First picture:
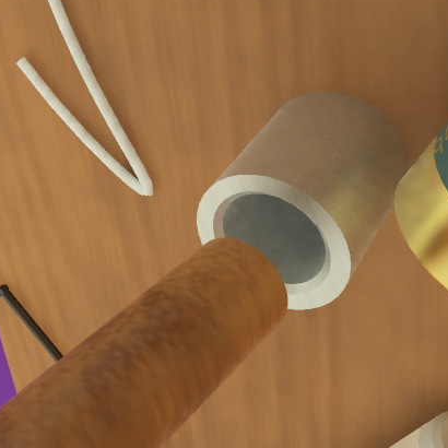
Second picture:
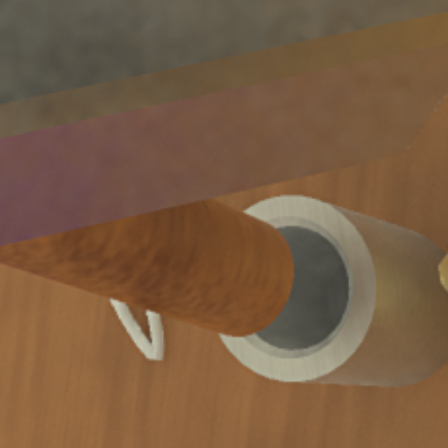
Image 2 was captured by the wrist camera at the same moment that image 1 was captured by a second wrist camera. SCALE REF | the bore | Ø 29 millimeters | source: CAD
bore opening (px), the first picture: (269, 243)
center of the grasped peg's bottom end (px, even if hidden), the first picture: (243, 281)
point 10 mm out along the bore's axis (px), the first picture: (253, 265)
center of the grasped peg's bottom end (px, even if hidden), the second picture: (246, 278)
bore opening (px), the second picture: (285, 286)
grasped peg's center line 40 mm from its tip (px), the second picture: (121, 230)
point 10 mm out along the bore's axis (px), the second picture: (261, 281)
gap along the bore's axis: 17.0 mm
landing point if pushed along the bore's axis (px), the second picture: (286, 286)
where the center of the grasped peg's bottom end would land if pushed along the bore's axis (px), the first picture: (270, 244)
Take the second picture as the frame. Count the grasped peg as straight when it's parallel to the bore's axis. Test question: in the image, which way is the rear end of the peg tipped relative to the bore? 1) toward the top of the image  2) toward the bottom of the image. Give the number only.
1
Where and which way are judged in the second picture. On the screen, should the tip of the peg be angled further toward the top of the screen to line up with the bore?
Yes
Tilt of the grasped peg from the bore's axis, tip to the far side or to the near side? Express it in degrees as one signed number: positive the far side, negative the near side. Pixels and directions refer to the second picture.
-5
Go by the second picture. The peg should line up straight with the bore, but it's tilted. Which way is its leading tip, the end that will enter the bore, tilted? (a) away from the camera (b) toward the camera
b
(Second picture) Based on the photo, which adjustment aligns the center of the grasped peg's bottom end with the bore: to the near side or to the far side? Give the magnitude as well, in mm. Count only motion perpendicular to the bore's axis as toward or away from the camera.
far side, 0.4 mm
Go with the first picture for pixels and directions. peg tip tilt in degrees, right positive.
8
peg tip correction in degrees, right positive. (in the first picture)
-8
